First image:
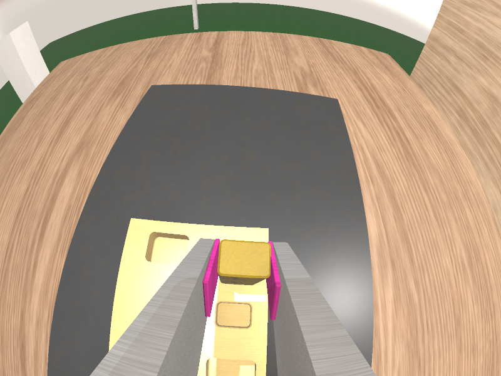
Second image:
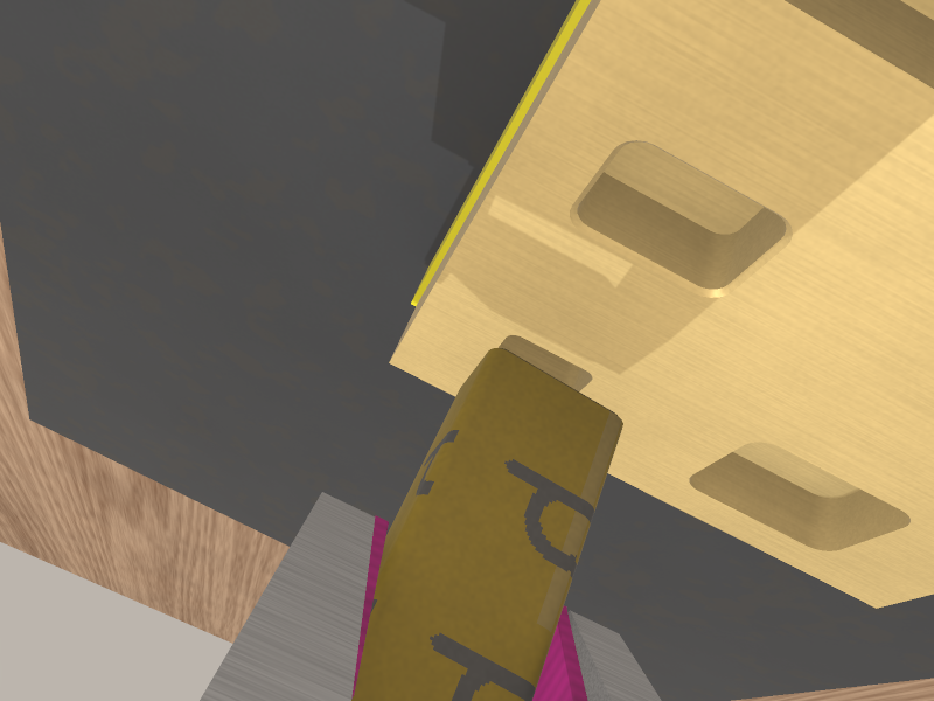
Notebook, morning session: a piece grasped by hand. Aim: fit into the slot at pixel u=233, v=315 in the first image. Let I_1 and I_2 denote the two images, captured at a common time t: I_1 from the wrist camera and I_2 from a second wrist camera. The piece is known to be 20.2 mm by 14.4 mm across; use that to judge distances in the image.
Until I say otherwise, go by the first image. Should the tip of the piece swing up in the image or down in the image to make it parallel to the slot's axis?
Down
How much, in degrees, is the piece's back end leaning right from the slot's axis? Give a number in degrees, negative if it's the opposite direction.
3.7
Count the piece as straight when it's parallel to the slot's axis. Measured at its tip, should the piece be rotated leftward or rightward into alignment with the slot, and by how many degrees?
Rightward, 3.7°
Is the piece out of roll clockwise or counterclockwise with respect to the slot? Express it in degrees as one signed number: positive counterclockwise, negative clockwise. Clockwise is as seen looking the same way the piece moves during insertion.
0.0
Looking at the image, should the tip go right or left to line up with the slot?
Left
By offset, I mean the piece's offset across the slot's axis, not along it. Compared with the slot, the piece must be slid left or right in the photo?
Left
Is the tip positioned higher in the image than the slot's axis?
Yes
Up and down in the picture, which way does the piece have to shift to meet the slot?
Down
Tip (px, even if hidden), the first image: [238, 272]
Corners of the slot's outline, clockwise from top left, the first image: [216, 301], [251, 303], [250, 328], [215, 325]
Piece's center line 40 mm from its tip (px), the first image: [243, 261]
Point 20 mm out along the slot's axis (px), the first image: [232, 315]
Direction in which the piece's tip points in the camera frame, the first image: [-0.11, 0.47, 0.88]
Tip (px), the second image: [540, 403]
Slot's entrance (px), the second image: [675, 225]
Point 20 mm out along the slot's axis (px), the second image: [639, 355]
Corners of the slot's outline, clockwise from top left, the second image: [630, 138], [795, 230], [714, 299], [568, 220]
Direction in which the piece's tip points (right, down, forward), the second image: [0.37, -0.72, 0.59]
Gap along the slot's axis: 15.0 mm
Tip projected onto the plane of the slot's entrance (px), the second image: [569, 319]
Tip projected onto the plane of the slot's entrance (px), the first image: [238, 276]
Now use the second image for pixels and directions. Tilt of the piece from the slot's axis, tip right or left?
Right
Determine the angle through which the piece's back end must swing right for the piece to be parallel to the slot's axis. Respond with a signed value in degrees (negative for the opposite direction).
2.6
